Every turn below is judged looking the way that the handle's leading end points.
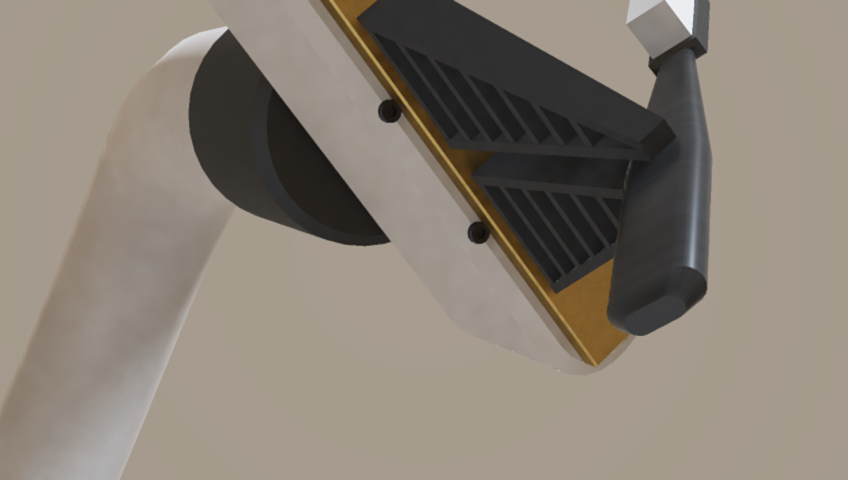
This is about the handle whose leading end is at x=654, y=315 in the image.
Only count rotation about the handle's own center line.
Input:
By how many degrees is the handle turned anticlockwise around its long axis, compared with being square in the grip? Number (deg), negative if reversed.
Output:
-4.7

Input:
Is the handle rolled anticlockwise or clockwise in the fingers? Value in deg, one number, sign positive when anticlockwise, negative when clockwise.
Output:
-4.7
